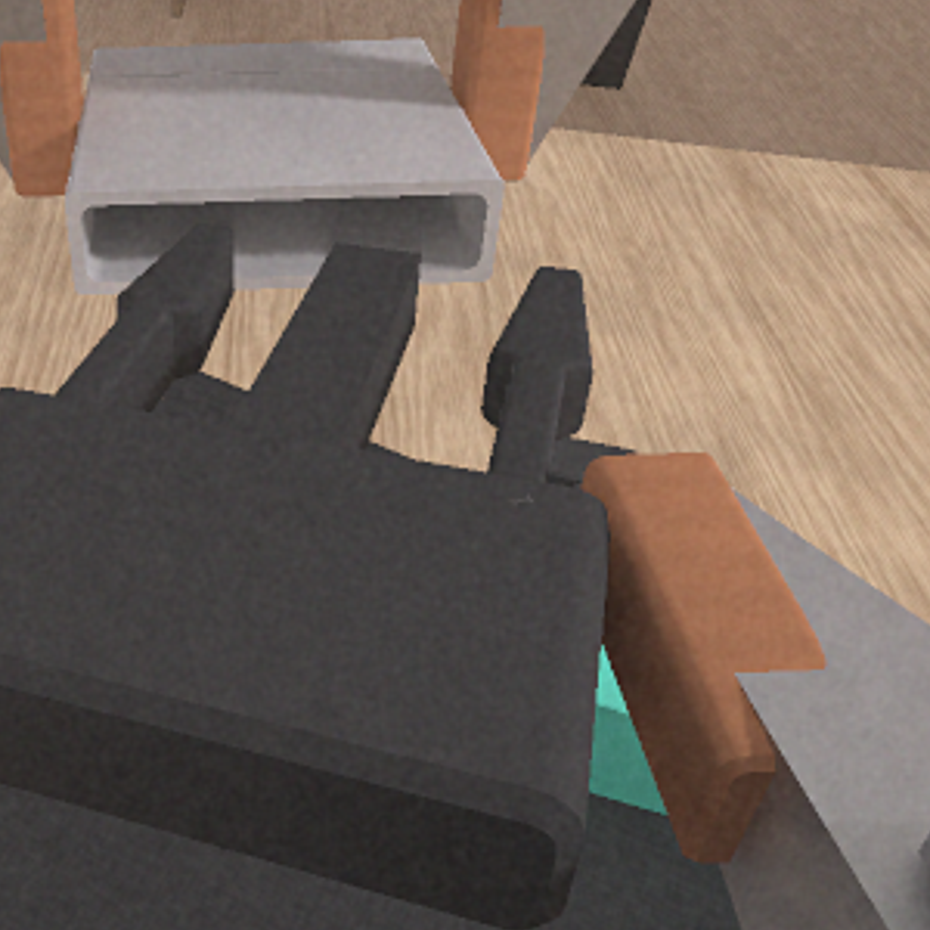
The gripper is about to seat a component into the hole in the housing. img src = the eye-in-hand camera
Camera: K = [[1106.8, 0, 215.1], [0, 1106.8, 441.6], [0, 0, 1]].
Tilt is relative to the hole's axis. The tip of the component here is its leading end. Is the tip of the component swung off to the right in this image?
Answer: Yes.
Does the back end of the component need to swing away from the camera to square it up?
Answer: Yes
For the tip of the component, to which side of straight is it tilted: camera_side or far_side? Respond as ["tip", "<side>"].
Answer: ["tip", "far_side"]
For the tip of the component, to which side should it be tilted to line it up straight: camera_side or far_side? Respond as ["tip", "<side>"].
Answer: ["tip", "camera_side"]
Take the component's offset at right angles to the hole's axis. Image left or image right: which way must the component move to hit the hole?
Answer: Image left
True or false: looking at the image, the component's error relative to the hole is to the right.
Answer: True
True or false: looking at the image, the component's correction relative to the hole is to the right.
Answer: False
